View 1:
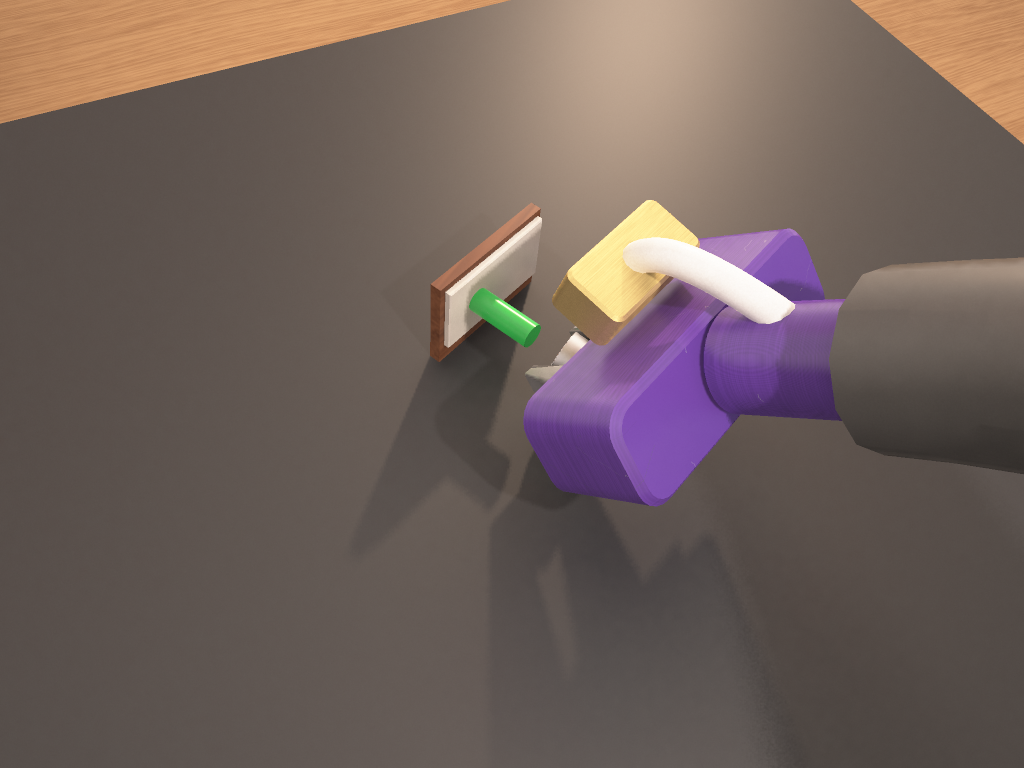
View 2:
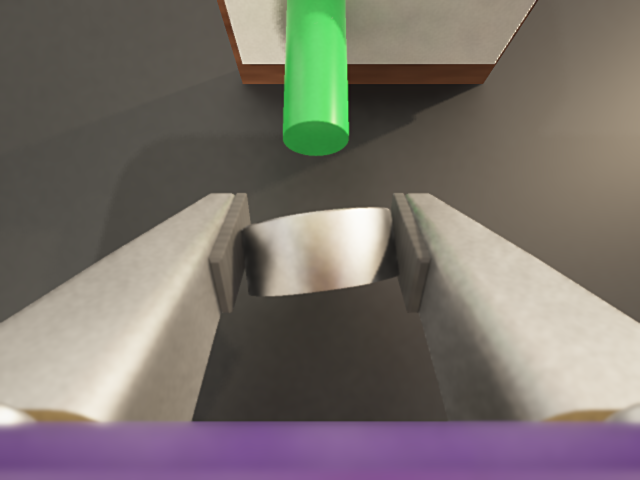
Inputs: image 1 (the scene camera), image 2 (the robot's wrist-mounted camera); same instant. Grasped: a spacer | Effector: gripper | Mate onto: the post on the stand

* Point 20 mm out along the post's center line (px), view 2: [315, 235]
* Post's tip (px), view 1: [532, 336]
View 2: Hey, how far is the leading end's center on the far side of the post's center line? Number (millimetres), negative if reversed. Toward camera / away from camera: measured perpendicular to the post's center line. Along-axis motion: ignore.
0.7
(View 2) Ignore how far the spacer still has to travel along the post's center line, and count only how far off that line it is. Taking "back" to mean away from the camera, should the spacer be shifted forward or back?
forward
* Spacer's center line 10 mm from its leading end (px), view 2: [322, 273]
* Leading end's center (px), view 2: [315, 221]
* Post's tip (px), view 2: [315, 139]
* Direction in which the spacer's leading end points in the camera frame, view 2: [-0.13, -0.99, 0.05]
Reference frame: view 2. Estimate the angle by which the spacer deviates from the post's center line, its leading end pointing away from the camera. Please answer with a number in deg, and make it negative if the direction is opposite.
-12.0
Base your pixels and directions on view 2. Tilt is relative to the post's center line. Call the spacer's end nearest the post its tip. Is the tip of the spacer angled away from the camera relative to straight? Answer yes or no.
no
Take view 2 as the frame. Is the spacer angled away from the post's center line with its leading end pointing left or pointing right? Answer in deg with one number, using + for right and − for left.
-7.8
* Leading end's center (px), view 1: [559, 355]
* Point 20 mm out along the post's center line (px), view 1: [564, 358]
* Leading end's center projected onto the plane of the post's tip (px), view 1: [532, 337]
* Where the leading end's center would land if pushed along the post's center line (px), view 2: [316, 141]
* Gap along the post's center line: 16.9 mm
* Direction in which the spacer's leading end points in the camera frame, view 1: [-0.82, -0.57, 0.09]
